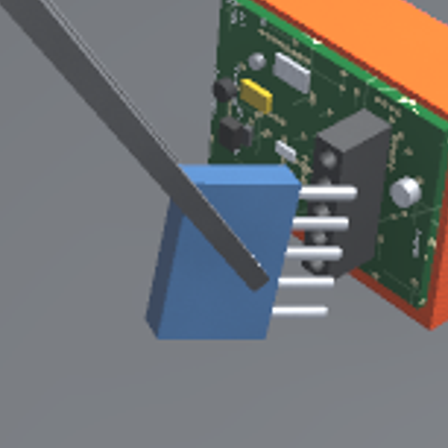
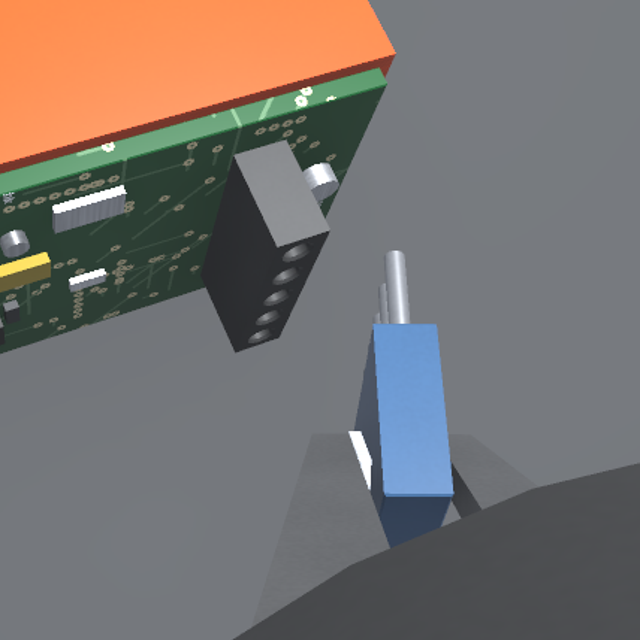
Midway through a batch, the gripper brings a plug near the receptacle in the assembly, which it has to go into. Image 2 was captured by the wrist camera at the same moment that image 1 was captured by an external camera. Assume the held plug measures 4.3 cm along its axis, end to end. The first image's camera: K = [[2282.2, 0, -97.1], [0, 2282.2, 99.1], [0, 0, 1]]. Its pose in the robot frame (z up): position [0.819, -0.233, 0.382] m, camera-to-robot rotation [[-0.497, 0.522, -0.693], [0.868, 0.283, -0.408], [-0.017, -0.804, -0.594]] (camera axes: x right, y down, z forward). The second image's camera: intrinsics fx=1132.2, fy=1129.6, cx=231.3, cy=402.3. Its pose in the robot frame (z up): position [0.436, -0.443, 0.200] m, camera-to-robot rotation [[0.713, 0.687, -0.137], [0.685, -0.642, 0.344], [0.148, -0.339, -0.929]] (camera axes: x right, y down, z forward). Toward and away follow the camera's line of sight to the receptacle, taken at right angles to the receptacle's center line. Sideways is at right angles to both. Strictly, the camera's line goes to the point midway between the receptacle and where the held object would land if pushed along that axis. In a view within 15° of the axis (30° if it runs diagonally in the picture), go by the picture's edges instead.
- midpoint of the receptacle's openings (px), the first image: (321, 210)
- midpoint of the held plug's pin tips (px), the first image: (337, 253)
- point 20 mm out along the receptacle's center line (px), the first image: (261, 244)
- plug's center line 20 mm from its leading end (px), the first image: (258, 253)
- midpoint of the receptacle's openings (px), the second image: (278, 297)
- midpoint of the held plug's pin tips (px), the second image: (382, 317)
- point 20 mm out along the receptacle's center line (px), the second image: (328, 404)
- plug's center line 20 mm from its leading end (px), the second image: (389, 423)
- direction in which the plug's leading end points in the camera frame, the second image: [0.01, -0.86, 0.52]
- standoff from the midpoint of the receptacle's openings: 9.6 mm
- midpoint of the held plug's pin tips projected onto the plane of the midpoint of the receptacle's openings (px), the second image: (357, 268)
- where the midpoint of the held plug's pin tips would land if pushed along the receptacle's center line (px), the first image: (366, 237)
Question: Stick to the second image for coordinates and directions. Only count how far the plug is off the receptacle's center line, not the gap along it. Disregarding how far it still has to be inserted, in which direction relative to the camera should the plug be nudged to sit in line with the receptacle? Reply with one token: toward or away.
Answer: toward
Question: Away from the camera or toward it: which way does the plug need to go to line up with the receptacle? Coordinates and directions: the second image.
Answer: toward
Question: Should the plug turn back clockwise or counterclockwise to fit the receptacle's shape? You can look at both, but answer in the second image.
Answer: clockwise
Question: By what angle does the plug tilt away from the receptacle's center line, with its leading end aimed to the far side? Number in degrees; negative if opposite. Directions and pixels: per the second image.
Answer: 21
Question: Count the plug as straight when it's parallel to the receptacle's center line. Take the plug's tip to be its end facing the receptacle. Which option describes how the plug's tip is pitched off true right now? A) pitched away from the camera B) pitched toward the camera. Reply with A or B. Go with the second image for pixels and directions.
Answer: A
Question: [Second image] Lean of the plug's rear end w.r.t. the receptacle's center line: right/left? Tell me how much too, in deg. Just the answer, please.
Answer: 19 degrees left
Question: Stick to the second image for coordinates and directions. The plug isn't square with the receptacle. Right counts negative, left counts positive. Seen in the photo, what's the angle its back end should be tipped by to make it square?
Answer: -19°
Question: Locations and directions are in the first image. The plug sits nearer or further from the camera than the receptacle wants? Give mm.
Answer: Nearer, 10.0 mm.
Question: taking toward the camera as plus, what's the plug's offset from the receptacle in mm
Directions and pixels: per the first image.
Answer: +10.0 mm
